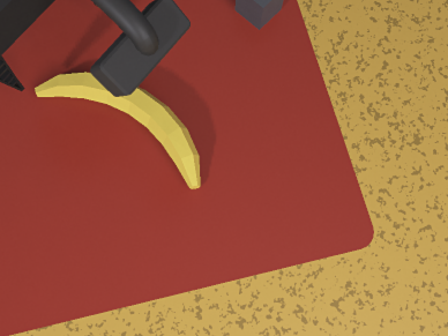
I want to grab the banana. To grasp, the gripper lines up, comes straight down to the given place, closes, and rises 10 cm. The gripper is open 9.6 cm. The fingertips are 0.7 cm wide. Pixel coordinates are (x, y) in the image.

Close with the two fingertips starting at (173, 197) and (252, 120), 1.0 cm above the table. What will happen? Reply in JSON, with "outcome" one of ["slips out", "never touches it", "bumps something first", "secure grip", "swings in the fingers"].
{"outcome": "slips out"}
